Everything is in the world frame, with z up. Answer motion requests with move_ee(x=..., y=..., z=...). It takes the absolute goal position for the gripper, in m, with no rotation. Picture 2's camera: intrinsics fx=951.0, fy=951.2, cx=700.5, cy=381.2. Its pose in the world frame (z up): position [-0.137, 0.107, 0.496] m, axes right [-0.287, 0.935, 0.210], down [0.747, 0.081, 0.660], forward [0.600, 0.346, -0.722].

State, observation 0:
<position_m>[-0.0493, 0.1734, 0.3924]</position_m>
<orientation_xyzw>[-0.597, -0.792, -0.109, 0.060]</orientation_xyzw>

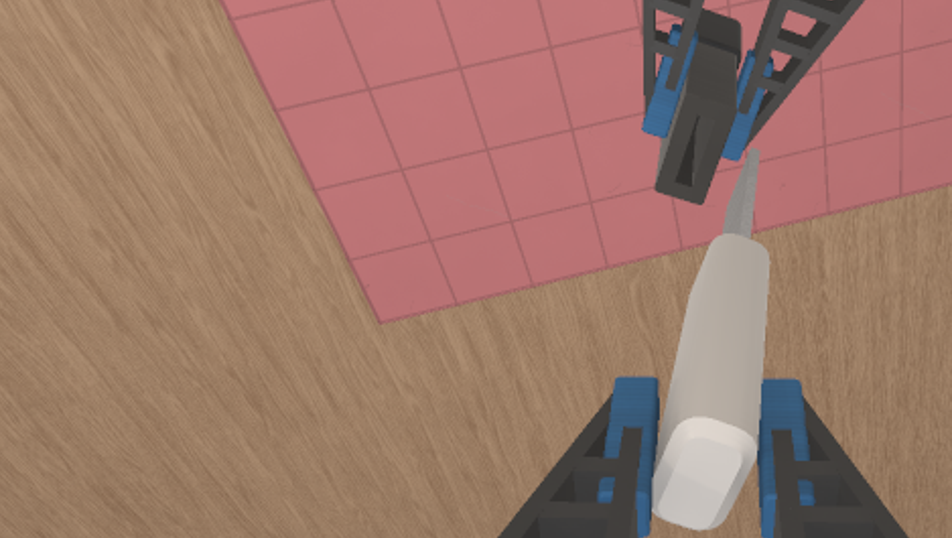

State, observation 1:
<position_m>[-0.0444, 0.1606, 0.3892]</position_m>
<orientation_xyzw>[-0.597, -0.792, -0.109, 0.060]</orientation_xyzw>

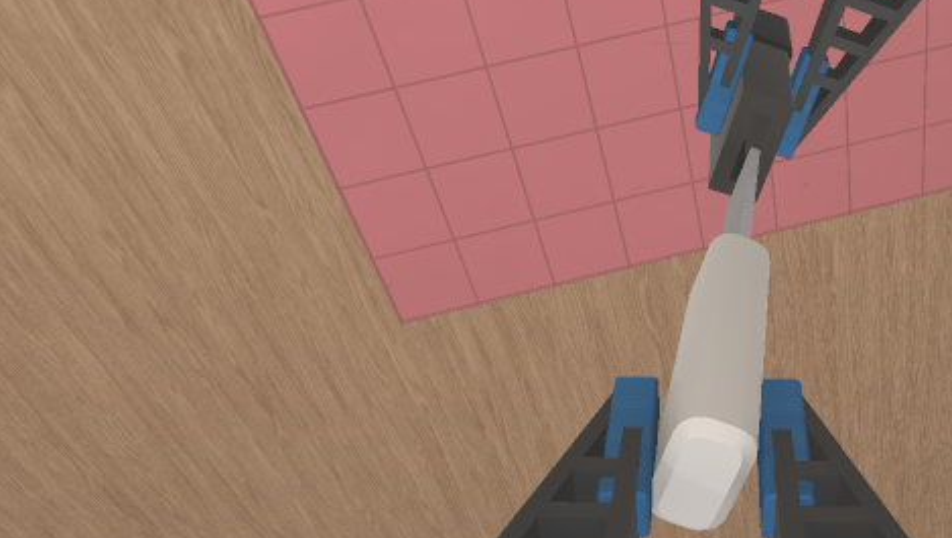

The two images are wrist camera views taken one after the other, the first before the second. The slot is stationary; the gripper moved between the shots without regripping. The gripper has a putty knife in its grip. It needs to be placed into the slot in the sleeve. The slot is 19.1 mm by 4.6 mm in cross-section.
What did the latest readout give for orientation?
[-0.597, -0.792, -0.109, 0.060]
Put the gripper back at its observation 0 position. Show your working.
Now at [-0.0444, 0.1606, 0.3892]
Move by [-0.0049, 0.0128, 0.0032]
x: -0.0444 - 0.0049 = -0.0493
y: 0.1606 + 0.0128 = 0.1734
z: 0.3892 + 0.0032 = 0.3924
So: move_ee(x=-0.0493, y=0.1734, z=0.3924)
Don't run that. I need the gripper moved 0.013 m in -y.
move_ee(x=-0.0444, y=0.1476, z=0.3892)
